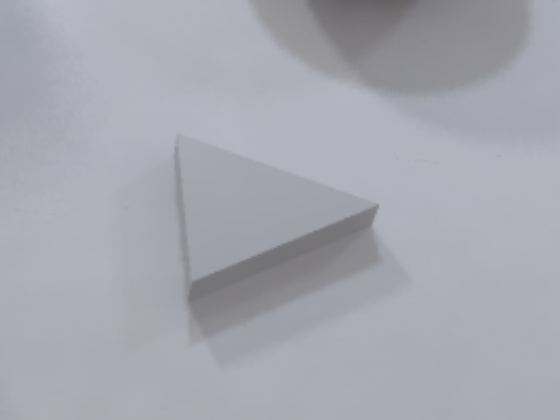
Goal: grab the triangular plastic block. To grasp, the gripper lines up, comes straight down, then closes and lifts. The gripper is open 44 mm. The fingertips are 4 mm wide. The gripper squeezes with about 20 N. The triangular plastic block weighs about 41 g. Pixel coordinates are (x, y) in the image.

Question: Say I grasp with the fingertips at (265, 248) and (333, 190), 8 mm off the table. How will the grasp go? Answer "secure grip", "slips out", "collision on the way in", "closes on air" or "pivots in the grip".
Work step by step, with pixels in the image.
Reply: Way in: a finger hits the triangular plastic block at (271, 242).
Answer: collision on the way in
